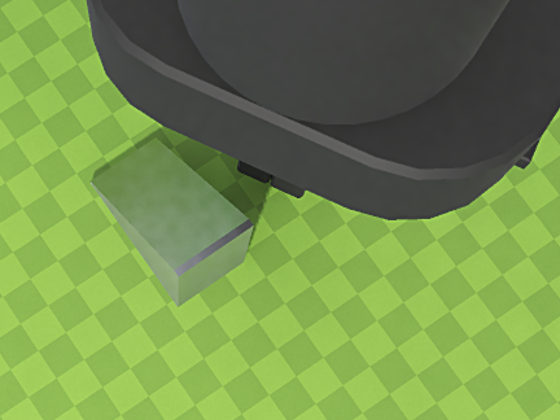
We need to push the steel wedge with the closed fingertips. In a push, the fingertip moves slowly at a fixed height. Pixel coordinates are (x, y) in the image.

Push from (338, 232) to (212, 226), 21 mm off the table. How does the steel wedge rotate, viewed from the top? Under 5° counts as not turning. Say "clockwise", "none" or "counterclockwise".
clockwise
